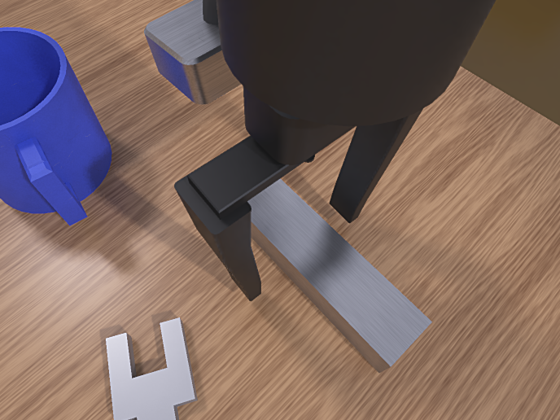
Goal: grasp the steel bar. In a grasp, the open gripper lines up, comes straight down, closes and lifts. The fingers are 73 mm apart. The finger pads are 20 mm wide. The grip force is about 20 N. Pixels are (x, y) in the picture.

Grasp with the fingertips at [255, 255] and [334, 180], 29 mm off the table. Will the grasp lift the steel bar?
No.
